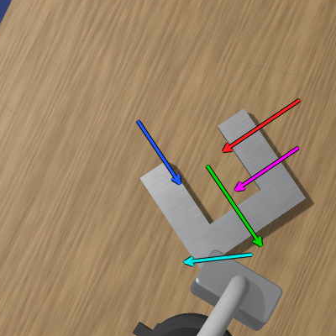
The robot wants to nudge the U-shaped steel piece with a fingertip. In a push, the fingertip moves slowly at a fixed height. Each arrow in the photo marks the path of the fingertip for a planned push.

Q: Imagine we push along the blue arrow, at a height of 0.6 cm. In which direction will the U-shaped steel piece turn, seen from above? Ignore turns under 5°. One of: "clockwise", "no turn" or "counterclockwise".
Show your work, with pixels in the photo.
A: The push goes from (138, 121) to (179, 182).
In the photo, it goes mostly down.
The center of mass is at (227, 195).
The push's line passes left of the center of mass.
Pushing down, left of the center of mass, turns it counterclockwise.
Answer: counterclockwise
